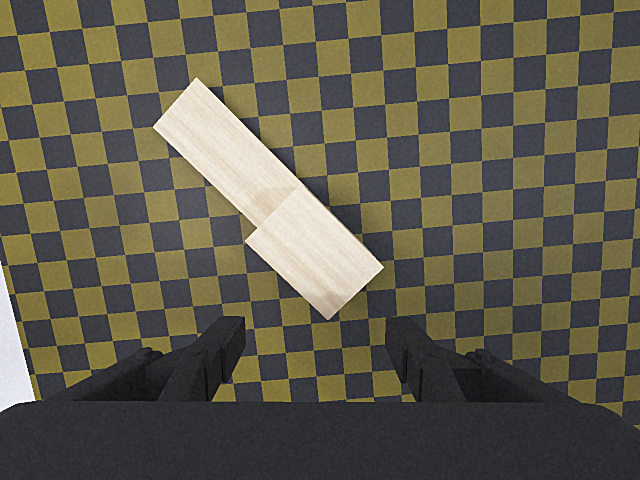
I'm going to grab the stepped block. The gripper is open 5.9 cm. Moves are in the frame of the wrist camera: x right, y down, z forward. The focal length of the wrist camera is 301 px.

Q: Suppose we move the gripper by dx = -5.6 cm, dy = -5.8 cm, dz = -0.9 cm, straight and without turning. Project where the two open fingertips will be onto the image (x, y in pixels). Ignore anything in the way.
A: (98, 189) and (248, 190)

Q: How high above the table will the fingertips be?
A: 9.5 cm

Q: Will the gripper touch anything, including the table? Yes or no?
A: No
